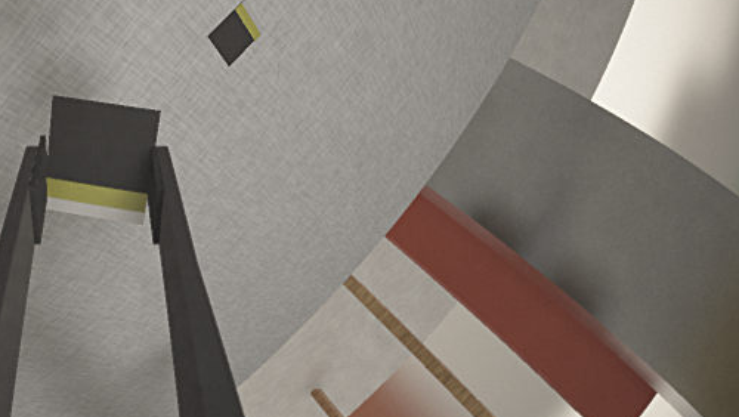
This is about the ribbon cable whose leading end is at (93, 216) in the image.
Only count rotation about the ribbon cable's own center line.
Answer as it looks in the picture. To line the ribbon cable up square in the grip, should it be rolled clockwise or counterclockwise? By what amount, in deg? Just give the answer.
counterclockwise, 8.4 degrees
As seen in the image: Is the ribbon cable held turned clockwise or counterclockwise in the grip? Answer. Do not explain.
clockwise
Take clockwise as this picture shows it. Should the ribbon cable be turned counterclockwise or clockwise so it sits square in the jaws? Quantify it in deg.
counterclockwise, 8.4 degrees
